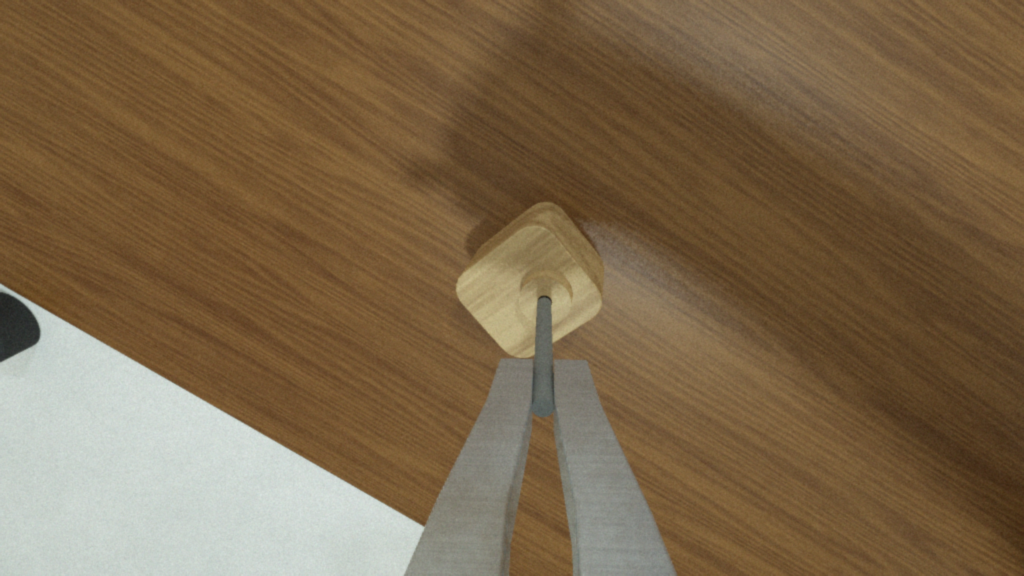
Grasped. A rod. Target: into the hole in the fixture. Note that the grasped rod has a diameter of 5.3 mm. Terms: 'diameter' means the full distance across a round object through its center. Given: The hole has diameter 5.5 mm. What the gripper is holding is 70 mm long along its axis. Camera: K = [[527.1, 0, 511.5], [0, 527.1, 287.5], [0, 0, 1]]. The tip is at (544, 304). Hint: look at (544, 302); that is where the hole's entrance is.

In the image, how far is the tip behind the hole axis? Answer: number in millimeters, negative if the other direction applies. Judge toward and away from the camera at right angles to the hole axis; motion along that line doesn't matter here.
0
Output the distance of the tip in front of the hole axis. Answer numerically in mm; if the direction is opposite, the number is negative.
0
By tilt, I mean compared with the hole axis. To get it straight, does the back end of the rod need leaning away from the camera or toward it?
Away from the camera
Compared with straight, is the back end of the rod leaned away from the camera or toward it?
Toward the camera
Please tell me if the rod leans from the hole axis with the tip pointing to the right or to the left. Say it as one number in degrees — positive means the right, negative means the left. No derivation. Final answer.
-5
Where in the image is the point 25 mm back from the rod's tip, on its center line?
(543, 332)
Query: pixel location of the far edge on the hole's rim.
(542, 308)
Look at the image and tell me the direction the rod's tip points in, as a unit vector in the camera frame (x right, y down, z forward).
[0.06, -0.32, 0.94]
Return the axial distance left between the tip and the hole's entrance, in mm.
2
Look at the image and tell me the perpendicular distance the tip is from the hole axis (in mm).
0
